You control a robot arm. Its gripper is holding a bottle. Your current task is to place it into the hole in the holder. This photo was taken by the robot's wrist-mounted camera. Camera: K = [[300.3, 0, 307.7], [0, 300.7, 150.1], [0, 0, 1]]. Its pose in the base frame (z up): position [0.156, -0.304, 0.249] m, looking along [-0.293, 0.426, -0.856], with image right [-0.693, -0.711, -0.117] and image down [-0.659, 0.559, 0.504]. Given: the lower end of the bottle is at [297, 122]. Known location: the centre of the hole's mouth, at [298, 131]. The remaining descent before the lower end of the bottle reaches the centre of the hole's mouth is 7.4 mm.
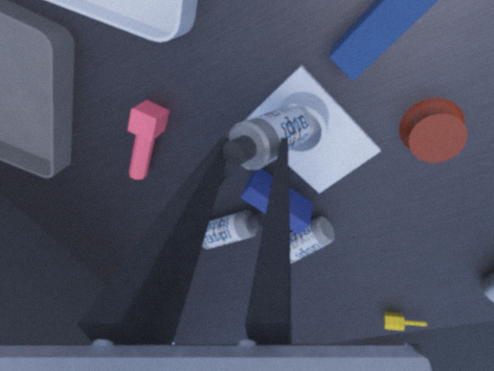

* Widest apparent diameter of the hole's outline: 47 px
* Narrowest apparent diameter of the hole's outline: 41 px
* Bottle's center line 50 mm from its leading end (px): [260, 140]
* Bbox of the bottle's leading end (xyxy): [282, 106, 312, 138]
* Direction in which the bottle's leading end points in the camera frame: [0.42, -0.30, 0.85]
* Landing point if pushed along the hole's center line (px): [298, 118]
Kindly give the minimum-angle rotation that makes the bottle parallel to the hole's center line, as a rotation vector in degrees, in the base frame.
[6, -20, 0]
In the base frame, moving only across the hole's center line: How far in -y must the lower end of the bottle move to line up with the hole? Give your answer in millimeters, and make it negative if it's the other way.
-8
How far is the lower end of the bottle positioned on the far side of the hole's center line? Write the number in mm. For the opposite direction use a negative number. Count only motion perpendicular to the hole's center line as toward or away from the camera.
-11
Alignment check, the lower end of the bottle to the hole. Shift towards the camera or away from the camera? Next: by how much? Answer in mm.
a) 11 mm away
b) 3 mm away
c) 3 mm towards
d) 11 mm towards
a
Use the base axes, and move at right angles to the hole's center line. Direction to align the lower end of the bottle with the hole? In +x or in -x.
-x
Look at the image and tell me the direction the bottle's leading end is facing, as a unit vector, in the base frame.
[-0.35, -0.10, -0.93]
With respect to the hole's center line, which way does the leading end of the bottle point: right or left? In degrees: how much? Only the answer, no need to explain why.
Right, 21°
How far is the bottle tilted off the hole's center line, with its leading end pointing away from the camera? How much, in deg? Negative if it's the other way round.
4
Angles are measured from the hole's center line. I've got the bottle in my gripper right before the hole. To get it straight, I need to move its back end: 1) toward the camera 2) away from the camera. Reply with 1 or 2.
2
